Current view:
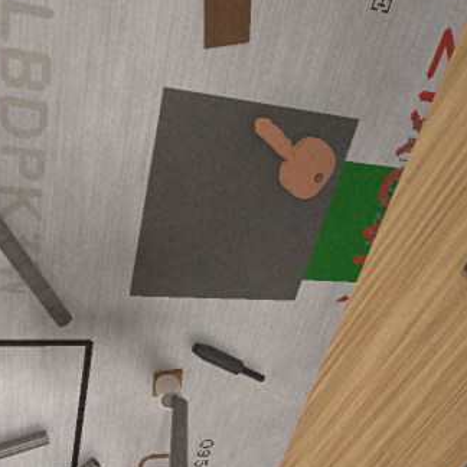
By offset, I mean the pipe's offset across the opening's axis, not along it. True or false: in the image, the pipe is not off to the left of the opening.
True

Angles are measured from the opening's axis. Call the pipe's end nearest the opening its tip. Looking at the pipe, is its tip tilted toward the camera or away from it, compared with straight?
away

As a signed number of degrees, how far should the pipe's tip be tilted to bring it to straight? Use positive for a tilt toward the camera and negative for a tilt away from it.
+5°

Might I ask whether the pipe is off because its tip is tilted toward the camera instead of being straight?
No

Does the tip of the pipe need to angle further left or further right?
Further left

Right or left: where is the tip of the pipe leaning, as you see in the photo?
right
